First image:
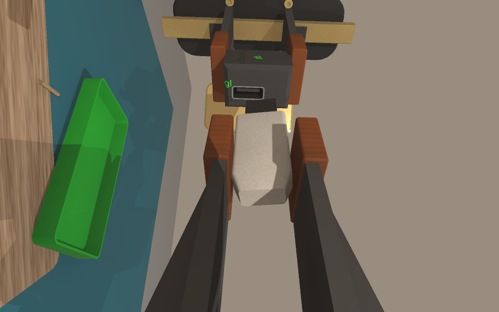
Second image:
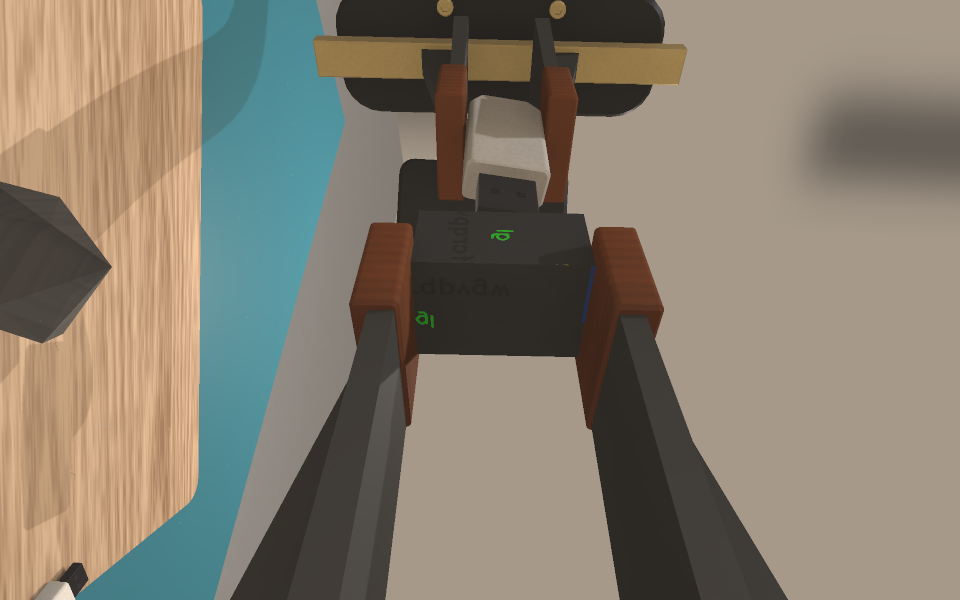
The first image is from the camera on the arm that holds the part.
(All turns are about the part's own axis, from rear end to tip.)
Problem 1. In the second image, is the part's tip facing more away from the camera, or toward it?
toward

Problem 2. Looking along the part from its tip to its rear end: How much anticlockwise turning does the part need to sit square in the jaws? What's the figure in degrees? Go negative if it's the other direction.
8

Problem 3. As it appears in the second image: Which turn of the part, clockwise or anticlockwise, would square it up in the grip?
anticlockwise
